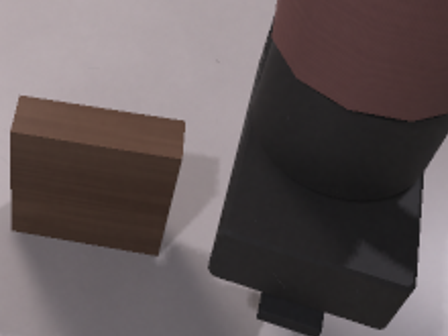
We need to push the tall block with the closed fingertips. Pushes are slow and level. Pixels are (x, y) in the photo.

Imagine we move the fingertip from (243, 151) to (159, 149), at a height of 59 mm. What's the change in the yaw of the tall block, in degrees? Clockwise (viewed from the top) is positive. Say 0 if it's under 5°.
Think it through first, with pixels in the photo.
In the photo, it goes mostly left.
The center of mass is at (92, 179). Projected to the push's height, it's at (96, 147).
The push's line passes through the center of mass.
Pushing left, through the center of mass, slides it with almost no turn.
Answer: 0
